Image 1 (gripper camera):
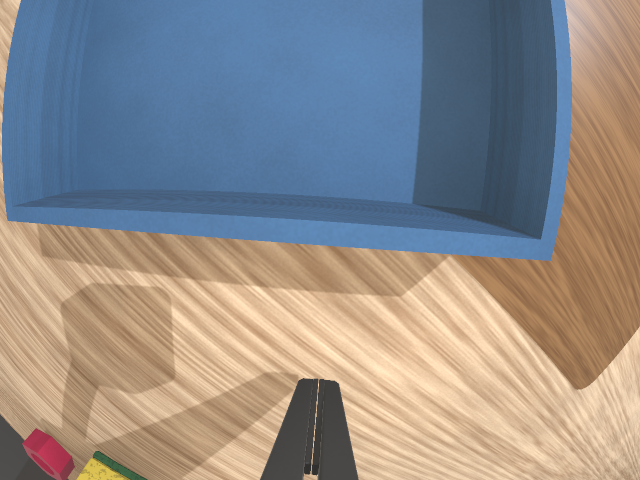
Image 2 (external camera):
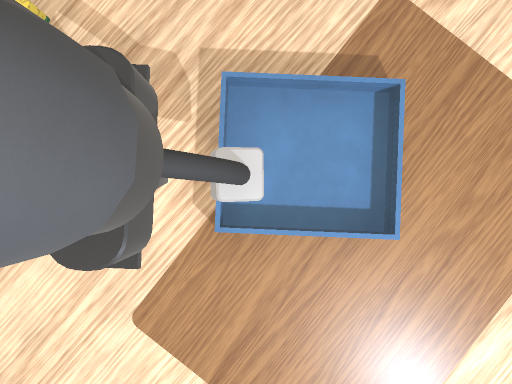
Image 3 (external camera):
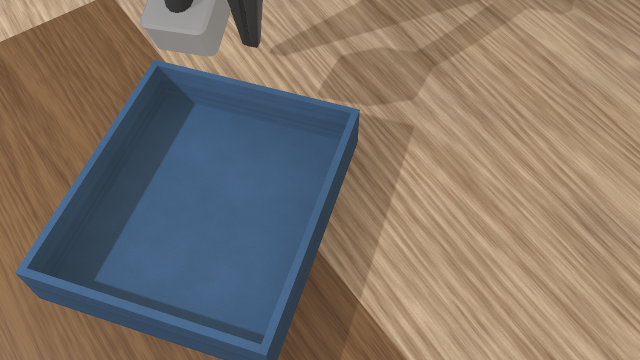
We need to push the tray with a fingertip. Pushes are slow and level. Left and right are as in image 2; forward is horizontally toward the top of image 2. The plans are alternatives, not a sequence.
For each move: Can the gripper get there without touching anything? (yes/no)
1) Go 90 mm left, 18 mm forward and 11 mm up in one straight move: yes
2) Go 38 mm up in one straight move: yes
